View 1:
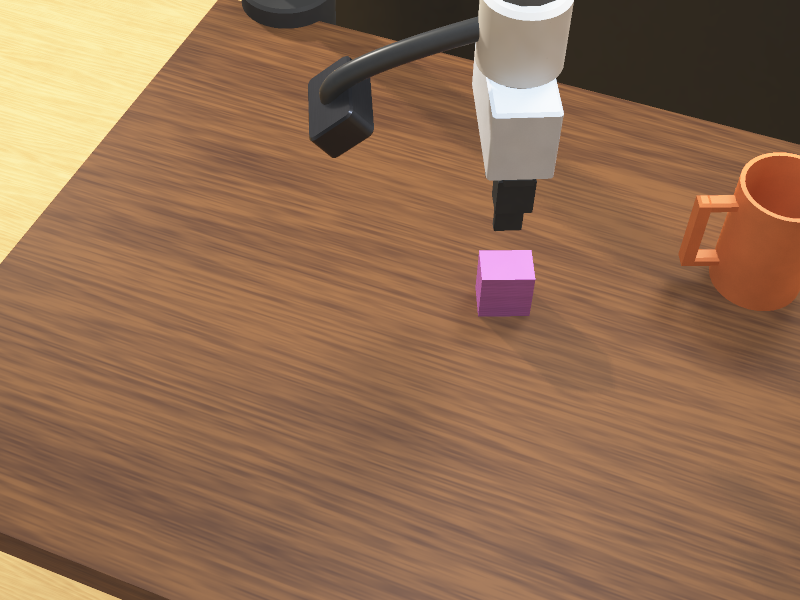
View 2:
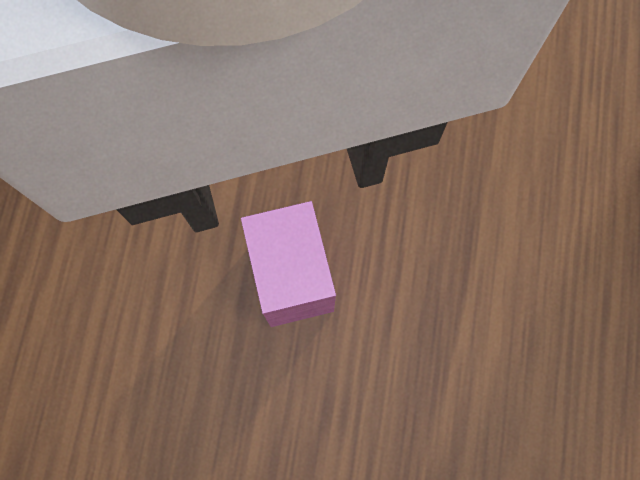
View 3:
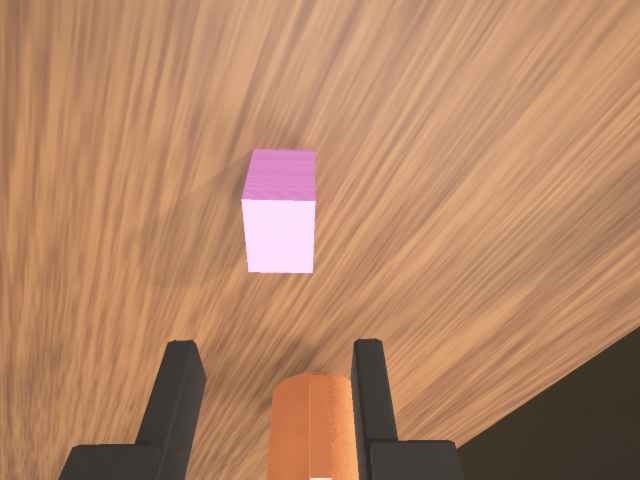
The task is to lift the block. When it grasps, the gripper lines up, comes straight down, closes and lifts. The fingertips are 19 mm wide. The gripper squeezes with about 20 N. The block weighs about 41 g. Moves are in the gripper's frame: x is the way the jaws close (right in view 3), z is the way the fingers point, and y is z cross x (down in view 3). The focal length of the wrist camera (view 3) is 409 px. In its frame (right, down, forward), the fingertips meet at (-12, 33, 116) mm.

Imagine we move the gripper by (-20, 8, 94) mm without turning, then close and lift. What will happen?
A finger hits the block on the way in.
